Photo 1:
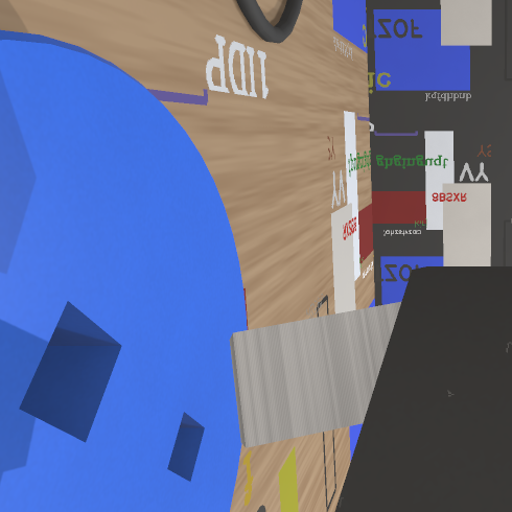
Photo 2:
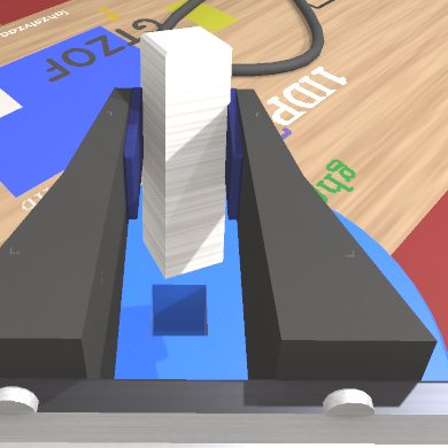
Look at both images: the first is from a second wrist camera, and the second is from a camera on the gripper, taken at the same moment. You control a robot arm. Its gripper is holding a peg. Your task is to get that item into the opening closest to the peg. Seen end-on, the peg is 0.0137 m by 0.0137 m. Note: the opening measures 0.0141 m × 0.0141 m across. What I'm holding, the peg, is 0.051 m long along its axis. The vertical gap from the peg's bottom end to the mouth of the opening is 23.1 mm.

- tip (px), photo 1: [249, 387]
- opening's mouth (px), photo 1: [76, 373]
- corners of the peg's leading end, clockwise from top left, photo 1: [229, 339], [257, 341], [268, 429], [241, 442]
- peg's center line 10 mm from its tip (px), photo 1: [326, 372]
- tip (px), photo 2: [181, 253]
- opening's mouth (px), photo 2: [178, 309]
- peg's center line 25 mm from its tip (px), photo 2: [183, 155]
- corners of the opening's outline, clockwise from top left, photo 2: [152, 284], [206, 284], [208, 336], [148, 335]
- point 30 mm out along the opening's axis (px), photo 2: [179, 226]
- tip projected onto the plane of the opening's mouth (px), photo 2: [181, 315]
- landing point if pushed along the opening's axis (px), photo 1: [74, 387]

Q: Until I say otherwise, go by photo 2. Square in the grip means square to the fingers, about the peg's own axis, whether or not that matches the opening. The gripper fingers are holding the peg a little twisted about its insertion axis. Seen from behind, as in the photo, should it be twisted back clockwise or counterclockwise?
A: Clockwise

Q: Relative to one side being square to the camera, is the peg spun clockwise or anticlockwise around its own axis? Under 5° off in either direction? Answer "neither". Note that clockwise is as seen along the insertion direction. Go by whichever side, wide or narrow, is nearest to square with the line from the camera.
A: anticlockwise

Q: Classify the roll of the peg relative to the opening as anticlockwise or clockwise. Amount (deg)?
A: anticlockwise, 24°

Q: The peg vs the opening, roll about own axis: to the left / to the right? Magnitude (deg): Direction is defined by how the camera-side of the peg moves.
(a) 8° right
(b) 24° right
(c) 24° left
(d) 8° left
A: b

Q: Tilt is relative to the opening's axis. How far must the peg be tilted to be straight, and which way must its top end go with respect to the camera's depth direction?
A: 12 degrees, top end toward the camera

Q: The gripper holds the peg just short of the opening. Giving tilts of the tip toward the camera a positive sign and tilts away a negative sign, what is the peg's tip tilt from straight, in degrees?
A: +12°
